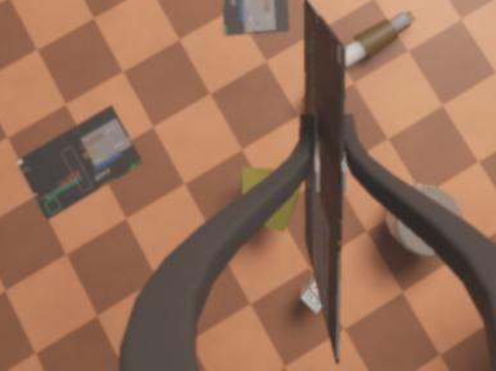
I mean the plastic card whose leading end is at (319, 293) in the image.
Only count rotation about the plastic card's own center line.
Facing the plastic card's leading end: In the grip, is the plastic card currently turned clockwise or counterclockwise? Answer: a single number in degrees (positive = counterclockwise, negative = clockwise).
-9
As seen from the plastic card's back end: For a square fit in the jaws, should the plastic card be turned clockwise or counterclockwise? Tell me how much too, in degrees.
clockwise, 9°
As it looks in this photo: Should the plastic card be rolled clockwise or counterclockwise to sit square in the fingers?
clockwise
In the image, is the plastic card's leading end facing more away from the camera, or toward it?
away
